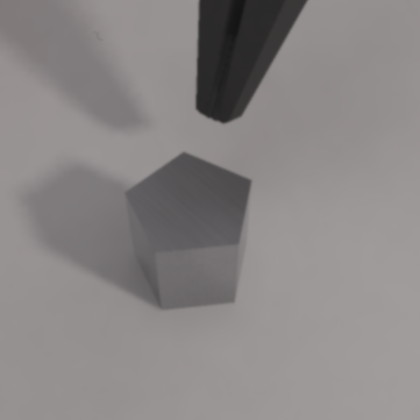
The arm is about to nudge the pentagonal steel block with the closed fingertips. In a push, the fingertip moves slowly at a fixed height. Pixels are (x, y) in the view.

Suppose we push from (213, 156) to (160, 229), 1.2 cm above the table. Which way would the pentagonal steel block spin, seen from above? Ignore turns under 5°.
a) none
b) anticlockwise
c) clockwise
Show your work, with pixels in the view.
In the view, it goes mostly down.
The center of mass is at (191, 235). Projected to the push's height, it's at (192, 244).
The push's line passes left of the center of mass.
Pushing down, left of the center of mass, turns it counterclockwise.
Answer: b
